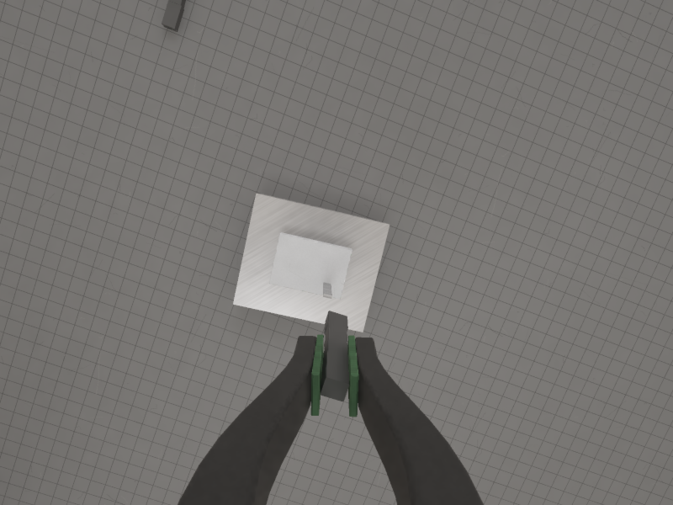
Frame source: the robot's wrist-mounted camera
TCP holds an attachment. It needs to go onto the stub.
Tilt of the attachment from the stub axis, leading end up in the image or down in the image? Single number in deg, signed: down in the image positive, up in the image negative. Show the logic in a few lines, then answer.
Leading end at [336, 318]
50 mm back along its center line: [335, 365]
If it were straight, that would be at [341, 361]
The difference has a component of 4.8 px down in the image
At about 2.76 px/mm, that's 4.8 / 2.76 = 1.7 mm
Its tail end leans asin(1.7 / 50) = 2° that way, so its leading end points up in the image
Answer: -2
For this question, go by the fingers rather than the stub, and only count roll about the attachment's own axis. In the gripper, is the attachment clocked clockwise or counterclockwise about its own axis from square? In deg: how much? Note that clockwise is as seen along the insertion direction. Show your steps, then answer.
Across its leading end, its midline runs from [326, 316] to [345, 321]
Square in the fingers, that would run from [326, 318] to [346, 319]
So it's rolled about 16° clockwise
Answer: Clockwise, 16 deg
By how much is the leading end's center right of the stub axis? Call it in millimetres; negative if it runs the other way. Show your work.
Leading end at [336, 318], stub at [327, 296]
Gap along the axis ≈ 49.5 mm
Pushed straight on, it lands at [333, 294]
Its miss has a component of 5.8 px right
Scale that way ≈ 1.7 px/mm
Offset = 5.8 / 1.7 = 3.4 mm
Answer: 3.4
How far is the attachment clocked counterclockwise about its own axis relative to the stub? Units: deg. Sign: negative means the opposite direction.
-4
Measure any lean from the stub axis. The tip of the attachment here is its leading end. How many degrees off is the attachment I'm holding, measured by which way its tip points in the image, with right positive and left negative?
2°
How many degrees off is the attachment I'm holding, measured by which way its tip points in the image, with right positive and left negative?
2°
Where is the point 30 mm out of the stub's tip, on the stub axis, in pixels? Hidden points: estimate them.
[328, 310]
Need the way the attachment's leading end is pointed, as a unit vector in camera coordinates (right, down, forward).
[0.01, -0.16, 0.99]
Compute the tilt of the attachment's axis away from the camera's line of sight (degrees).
19 deg
